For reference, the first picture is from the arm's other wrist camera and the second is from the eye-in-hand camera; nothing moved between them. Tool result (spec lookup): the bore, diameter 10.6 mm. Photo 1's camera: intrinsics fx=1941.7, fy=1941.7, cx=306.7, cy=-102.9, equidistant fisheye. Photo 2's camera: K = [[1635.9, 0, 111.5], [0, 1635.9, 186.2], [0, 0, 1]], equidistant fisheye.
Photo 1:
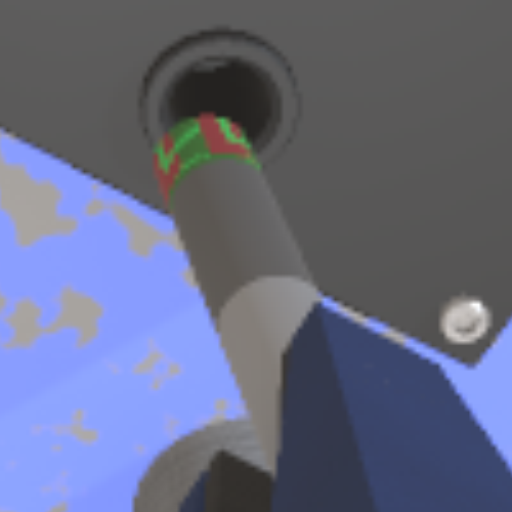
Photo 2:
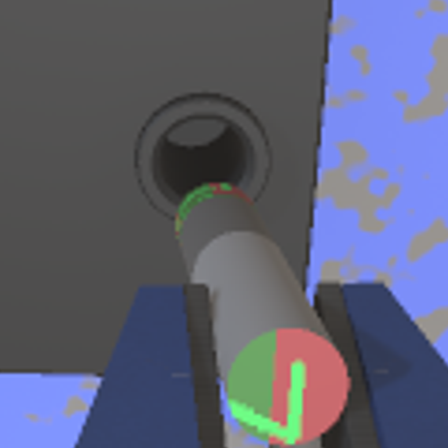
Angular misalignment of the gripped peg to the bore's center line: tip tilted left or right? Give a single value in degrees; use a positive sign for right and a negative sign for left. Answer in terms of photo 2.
-2

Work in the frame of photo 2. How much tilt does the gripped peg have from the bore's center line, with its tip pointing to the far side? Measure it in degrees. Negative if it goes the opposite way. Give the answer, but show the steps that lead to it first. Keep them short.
If it were straight, the gripped peg would be seen about 22° from end-on
It's seen about 13° from end-on
Its rear end leans 22 - 13 = 9° to the near side, so its tip points to the far side
So: 9

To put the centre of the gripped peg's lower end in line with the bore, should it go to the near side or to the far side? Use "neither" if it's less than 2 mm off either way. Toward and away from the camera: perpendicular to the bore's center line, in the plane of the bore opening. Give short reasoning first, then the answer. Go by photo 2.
Photo 2: tip at (216, 223), bore at (203, 163)
Photo 1: tip at (201, 158), bore at (221, 111)
Let g be the gap along the axis, d the offset away from photo 2's camera, and s the offset to the right in photo 2
s ≈ 0.0 mm
In photo 2 it looks 6.9 mm out along the axis: 0.34 g + 0.94 d = 6.9
In photo 1 it looks 4.0 mm out along the axis: 0.44 g - 0.41 d + 0.8 s = 4.0
Solving: g = 11.9 mm, d = 3.0 mm
So: near side

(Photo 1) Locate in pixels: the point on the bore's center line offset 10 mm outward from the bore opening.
(230, 156)

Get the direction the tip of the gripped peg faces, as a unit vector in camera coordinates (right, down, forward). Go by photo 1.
[-0.27, -0.41, 0.87]

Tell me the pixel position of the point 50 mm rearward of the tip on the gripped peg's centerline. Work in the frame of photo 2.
(269, 344)

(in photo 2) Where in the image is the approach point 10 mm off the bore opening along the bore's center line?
(210, 192)

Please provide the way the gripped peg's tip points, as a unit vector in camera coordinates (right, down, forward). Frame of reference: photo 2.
[-0.02, -0.18, 0.98]

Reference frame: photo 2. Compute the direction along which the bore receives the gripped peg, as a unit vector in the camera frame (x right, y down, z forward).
[-0.02, -0.34, 0.94]

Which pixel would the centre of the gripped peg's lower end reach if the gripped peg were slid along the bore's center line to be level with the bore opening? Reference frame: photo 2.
(208, 187)

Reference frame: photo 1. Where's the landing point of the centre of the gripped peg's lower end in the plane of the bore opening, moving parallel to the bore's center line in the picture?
(192, 104)
